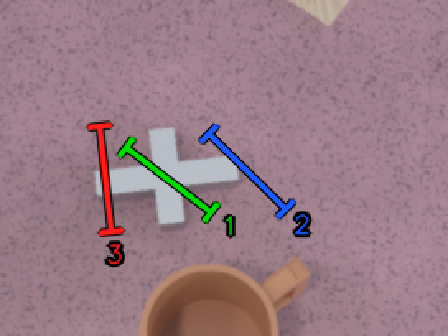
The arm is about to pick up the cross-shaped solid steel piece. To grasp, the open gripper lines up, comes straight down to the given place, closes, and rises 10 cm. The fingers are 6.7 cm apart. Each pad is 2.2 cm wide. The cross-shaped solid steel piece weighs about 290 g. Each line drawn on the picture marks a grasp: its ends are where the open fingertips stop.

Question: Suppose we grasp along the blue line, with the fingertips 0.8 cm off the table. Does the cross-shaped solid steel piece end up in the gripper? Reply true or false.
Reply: false
